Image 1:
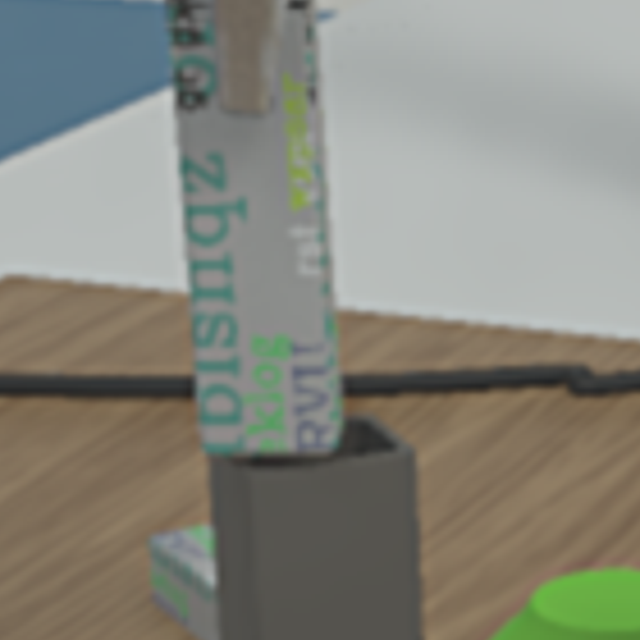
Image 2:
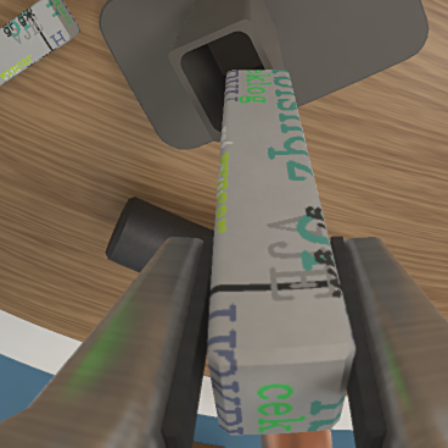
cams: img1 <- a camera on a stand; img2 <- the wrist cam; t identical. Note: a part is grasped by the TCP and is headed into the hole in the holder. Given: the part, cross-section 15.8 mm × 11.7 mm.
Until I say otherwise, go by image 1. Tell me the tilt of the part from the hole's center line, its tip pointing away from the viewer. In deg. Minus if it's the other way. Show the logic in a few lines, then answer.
Tip at [273, 442]
30 mm back along its center line: [255, 196]
If it were straight, that would be at [259, 195]
The difference has a component of 0.7 px toward the viewer
At about 2.14 px/mm, that's 0.7 / 2.14 = 0.3 mm
Its rear end leans asin(0.3 / 30) = 1° that way, so its tip points away from the viewer
Final answer: +1
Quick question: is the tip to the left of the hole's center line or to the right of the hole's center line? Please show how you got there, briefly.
Tip at [273, 442], hole at [310, 443]
Gap along the axis ≈ 1.9 mm
Pushed straight in, it lands at [274, 457]
Its miss has a component of 37.0 px to the left
Scale that way ≈ 8.45 px/mm
Offset = 37.0 / 8.45 = 4.4 mm
Final answer: left
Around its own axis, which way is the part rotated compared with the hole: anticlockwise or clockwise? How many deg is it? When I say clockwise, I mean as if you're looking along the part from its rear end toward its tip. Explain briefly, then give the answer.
Across its tip, its midline runs from [214, 443] to [332, 440]
Matched to the hole, that would run from [217, 450] to [328, 433]
So it's rolled about 24° clockwise
Final answer: clockwise, 24°
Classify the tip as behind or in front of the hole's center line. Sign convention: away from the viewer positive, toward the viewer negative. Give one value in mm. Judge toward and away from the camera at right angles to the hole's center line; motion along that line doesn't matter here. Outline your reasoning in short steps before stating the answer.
Image 1: tip at [273, 442], hole at [310, 443]
Image 2: tip at [258, 106], hole at [230, 84]
Let g be the gap along the axis, d the offset away from image 1's camera, and s the offset to the right in image 1
s ≈ -4.4 mm
In image 1 it looks 0.3 mm out along the axis: 0.95 g + 0.32 d = 0.3
In image 2 it looks 5.6 mm across the axis (right is positive): -0.98 d - 0.22 s = 5.6
Solving: g = 1.9 mm, d = -4.7 mm
Final answer: -4.7
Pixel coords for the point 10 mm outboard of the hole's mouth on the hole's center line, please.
[306, 364]
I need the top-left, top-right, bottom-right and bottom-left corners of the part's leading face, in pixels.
[219, 429], [335, 427], [328, 454], [210, 456]
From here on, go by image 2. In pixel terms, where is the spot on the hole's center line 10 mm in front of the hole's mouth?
[228, 106]
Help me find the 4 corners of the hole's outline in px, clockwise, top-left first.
[175, 56], [245, 26], [284, 109], [218, 136]
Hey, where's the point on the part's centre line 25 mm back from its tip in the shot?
[263, 180]
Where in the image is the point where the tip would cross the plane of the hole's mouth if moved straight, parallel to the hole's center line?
[257, 101]
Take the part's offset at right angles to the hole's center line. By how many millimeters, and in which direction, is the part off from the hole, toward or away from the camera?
3.6 mm away from the camera
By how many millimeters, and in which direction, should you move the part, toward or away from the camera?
3.6 mm toward the camera
